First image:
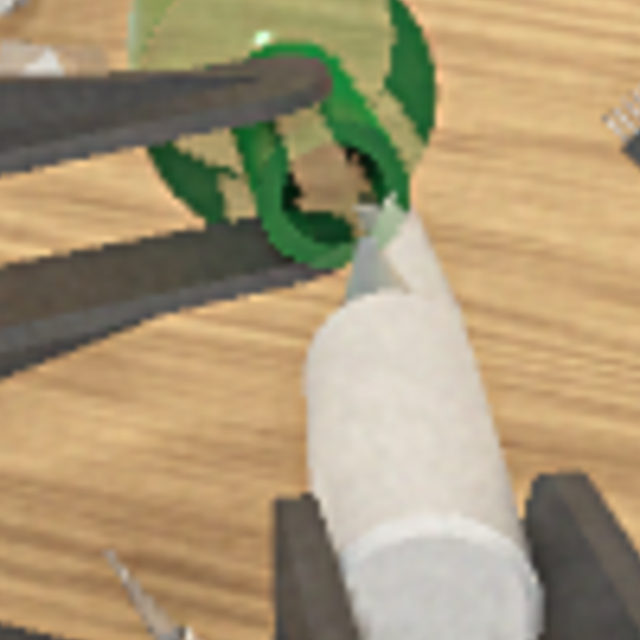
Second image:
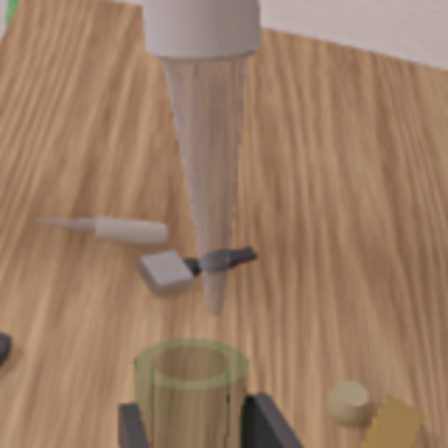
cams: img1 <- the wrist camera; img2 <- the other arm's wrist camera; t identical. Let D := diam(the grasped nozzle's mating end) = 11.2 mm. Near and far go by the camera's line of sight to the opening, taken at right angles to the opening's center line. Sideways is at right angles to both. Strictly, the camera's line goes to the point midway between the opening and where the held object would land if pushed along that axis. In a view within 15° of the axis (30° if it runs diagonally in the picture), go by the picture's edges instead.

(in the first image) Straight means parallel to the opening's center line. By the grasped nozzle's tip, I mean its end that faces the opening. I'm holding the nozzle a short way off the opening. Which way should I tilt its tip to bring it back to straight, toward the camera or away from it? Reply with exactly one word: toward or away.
toward

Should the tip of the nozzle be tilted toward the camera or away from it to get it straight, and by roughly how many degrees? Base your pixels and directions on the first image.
Toward the camera, 4°

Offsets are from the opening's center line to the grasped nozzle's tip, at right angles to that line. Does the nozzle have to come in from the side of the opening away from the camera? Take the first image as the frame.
Yes

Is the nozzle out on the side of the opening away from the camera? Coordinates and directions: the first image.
Yes

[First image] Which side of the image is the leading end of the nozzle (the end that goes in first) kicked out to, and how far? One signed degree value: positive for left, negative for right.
-5°

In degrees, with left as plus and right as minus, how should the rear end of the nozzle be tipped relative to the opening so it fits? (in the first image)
-5°
